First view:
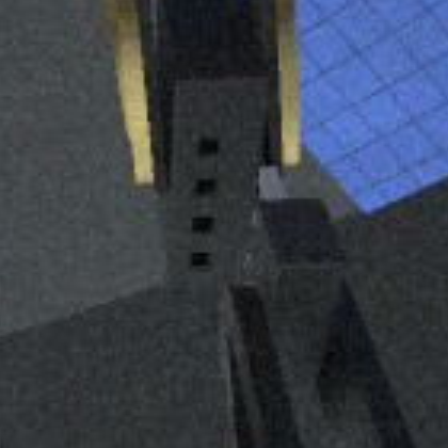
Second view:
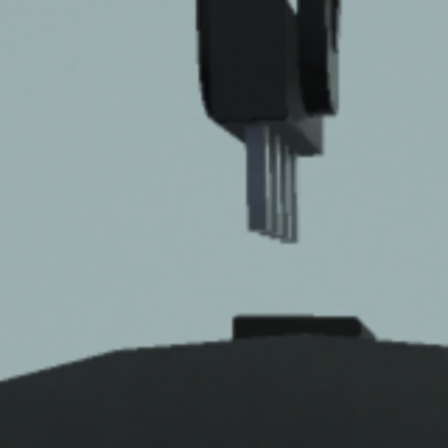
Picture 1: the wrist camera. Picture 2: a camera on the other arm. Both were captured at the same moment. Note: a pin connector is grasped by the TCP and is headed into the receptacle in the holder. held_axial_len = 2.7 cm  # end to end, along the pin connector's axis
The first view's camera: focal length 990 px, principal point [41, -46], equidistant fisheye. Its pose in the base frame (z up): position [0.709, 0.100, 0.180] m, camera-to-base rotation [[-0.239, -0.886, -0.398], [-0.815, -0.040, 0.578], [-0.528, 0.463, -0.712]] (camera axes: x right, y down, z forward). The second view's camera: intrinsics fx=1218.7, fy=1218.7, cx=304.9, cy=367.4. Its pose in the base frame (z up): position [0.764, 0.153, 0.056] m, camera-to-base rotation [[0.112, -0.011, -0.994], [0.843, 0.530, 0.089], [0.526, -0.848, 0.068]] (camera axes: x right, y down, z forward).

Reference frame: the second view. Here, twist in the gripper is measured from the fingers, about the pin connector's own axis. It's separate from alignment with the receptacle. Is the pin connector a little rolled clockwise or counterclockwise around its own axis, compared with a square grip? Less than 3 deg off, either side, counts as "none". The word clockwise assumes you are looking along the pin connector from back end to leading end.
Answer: none
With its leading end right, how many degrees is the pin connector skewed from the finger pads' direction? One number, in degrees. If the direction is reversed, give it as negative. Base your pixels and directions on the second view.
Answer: 0
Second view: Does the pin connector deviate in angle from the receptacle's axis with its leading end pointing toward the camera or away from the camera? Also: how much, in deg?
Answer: away, 3 deg
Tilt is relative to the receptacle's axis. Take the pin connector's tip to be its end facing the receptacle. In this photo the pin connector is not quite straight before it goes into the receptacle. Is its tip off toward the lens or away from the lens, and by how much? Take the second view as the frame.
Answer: Away from the lens, 3°
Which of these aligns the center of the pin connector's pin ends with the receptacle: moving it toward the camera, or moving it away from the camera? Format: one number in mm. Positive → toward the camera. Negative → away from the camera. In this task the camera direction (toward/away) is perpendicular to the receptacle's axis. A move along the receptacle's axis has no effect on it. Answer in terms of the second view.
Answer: -2.2
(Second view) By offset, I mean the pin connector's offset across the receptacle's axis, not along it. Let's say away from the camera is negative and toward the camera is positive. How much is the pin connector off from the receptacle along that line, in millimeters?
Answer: +2.2 mm
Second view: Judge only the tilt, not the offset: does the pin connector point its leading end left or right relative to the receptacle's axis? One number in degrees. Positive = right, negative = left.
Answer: 3
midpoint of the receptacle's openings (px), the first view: [205, 207]
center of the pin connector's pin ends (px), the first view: [257, 238]
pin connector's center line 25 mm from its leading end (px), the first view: [289, 350]
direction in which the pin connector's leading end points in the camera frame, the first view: [0.00, -0.36, 0.93]
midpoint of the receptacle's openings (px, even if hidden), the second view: [327, 326]
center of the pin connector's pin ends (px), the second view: [275, 237]
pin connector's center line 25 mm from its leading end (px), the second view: [271, 43]
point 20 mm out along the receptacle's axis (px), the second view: [330, 174]
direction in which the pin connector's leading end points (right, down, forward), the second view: [0.02, 1.00, 0.04]
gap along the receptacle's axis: 11.3 mm
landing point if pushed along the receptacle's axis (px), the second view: [273, 324]
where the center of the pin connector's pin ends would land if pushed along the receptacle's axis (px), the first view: [247, 192]
